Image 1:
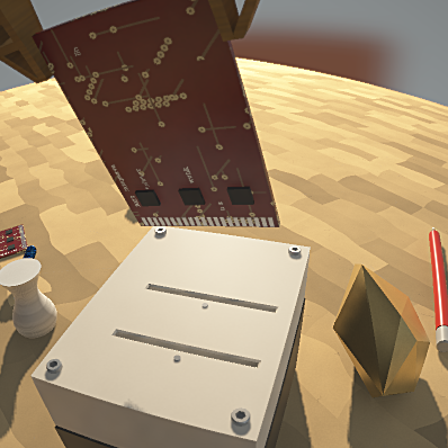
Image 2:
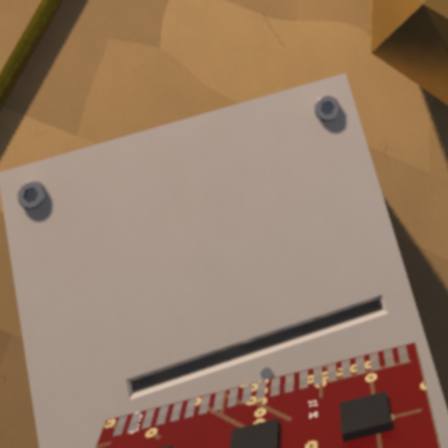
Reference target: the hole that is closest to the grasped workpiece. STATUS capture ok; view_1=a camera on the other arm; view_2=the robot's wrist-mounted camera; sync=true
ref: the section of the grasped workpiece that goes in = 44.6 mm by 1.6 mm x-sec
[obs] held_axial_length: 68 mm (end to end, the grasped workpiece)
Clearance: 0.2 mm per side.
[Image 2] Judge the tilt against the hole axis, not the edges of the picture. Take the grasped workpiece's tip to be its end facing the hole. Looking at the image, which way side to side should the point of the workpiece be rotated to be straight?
Left
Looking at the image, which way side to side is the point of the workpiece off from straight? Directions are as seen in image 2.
Right
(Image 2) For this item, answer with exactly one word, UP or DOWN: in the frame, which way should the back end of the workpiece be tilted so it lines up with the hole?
UP
